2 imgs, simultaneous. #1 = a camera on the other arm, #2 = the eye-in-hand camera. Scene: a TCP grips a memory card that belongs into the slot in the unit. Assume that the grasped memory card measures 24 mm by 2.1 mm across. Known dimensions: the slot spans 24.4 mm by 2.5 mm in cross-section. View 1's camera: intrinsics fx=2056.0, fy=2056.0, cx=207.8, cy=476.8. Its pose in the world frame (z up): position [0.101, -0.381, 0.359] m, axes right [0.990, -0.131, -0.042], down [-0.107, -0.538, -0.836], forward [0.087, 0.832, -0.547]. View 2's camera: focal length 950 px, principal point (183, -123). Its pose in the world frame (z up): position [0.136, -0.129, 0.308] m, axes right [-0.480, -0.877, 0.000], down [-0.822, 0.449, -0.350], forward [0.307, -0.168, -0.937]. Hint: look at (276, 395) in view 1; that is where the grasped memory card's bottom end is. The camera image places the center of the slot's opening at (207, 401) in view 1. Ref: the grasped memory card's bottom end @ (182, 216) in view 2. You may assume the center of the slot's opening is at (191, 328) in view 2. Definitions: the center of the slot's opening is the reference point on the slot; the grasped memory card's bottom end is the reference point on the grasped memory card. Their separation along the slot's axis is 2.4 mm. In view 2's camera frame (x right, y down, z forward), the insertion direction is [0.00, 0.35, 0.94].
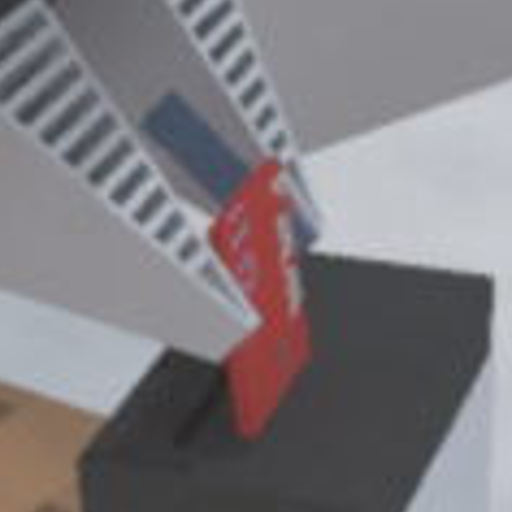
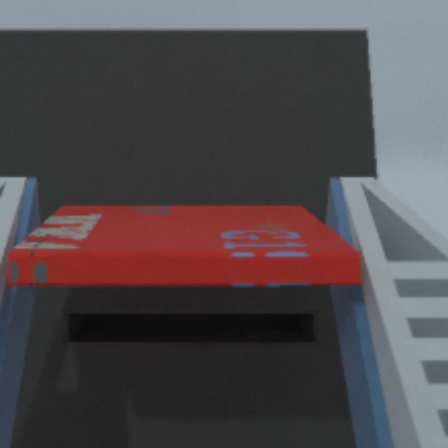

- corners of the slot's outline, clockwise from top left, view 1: (229, 360), (244, 362), (185, 445), (168, 443)
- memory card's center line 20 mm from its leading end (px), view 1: (256, 270)
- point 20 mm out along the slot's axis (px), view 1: (201, 280)
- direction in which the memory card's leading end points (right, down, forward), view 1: [0.16, 0.85, 0.51]
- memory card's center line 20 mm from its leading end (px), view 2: (183, 244)
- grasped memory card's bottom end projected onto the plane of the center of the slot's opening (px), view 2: (182, 217)
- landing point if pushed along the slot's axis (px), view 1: (276, 409)
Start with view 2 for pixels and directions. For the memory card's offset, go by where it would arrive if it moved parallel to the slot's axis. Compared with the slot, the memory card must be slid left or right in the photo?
Right
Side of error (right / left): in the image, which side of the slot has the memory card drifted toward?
Left
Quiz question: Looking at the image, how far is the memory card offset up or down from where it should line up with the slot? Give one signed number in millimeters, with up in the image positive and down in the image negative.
+10.4 mm
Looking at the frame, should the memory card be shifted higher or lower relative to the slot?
Lower
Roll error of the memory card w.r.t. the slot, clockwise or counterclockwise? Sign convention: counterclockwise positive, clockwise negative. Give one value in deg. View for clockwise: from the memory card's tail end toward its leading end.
0
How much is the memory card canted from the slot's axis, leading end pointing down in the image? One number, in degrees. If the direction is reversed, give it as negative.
-7
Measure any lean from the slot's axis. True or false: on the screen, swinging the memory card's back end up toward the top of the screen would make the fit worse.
False
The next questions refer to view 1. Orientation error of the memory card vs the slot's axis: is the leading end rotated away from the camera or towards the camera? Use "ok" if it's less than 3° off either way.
ok
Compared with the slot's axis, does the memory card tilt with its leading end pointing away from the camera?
no
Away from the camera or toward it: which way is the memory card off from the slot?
toward
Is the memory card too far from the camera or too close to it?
Too close to the camera, by 3.0 mm.
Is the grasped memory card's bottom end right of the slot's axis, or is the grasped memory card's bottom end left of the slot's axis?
right
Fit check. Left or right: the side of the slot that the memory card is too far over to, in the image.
Right
